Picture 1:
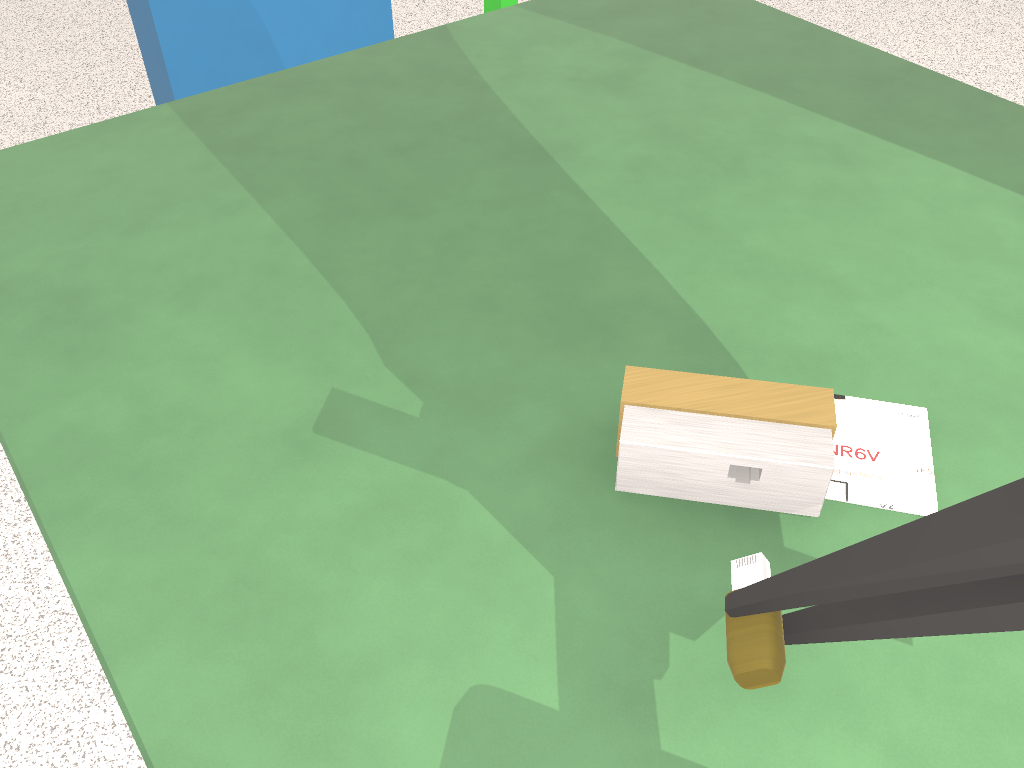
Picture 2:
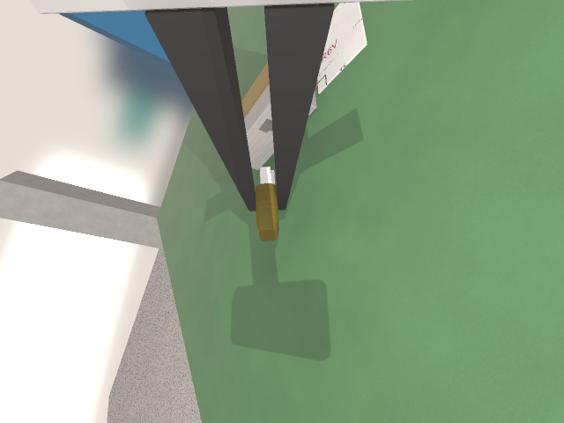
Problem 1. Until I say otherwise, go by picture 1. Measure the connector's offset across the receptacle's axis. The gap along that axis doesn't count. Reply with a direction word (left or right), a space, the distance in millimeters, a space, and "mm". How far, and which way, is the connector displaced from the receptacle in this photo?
right 2.0 mm
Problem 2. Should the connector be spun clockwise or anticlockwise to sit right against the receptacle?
clockwise
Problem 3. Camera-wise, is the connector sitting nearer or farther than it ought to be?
nearer
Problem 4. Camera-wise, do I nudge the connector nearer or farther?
farther
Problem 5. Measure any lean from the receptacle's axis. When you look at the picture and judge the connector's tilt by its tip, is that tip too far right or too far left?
The tip is too far left.
